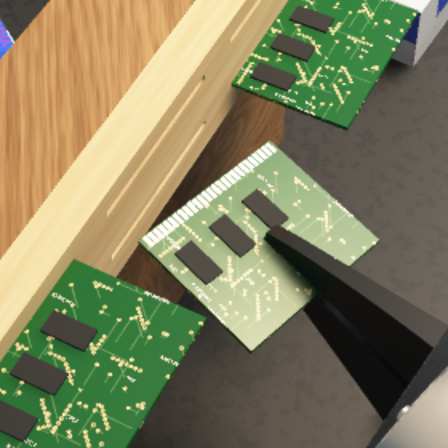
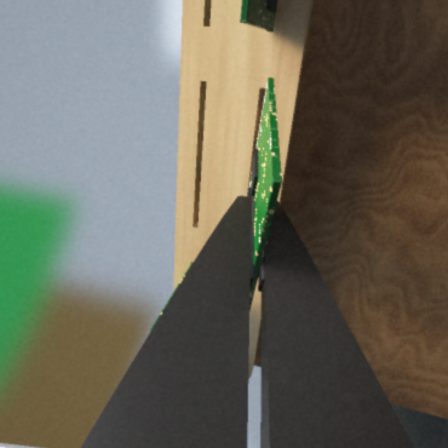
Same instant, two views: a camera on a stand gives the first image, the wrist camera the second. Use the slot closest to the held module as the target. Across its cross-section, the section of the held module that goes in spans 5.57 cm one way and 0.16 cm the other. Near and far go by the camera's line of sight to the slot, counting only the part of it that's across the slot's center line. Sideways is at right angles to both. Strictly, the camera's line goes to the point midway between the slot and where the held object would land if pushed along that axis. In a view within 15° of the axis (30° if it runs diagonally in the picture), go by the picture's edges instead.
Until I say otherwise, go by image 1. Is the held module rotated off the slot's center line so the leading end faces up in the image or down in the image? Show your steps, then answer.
Leading end at (205, 189)
30 mm back along its center line: (278, 258)
If it were straight, that would be at (297, 227)
The difference has a component of 35.8 px down in the image
At about 3.48 px/mm, that's 35.8 / 3.48 = 10.3 mm
Its back end leans asin(10.3 / 30) = 20° that way, so its leading end points up in the image
=> up
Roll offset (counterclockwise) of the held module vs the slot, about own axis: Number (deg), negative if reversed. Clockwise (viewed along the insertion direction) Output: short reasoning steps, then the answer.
Across its leading end, its midline runs from (139, 239) to (267, 142)
Matched to the slot, that would run from (139, 242) to (268, 140)
So it's rolled about 3° clockwise
=> -3
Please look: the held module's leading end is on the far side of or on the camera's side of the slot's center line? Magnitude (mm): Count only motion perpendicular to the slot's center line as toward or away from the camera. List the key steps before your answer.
Image 1: leading end at (205, 189), slot at (160, 187)
Image 2: leading end at (255, 162), slot at (253, 169)
Let g be the gap along the axis, d the offset away from image 1's camera, and s the offset downward in image 1
s ≈ -4.3 mm
In image 1 it looks 12.5 mm out along the axis: 0.95 g + 0.33 d = 12.5
In image 2 it looks -2.5 mm out along the axis: 0.36 g - 0.77 d + 0.53 s = -2.5
Solving: g = 11.2 mm, d = 5.5 mm
=> far side, 5.5 mm
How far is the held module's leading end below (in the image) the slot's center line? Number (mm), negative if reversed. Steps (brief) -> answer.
Leading end at (205, 189), slot at (160, 187)
Gap along the axis ≈ 11.3 mm
Pushed straight in, it lands at (171, 175)
Its miss has a component of 14.6 px up in the image
Scale that way ≈ 3.4 px/mm
Offset = 14.6 / 3.4 = 4.3 mm
=> -4.3
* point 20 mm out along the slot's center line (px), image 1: (221, 212)
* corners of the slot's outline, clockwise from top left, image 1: (205, 120), (205, 124), (112, 259), (112, 254)
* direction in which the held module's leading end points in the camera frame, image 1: [-0.70, -0.64, 0.31]
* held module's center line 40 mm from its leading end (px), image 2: (254, 260)
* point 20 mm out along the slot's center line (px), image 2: (241, 189)
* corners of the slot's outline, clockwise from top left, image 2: (259, 88), (266, 89), (247, 237), (242, 236)
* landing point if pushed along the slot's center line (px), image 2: (261, 152)
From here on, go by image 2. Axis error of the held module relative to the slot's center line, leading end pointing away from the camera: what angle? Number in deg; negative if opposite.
-11
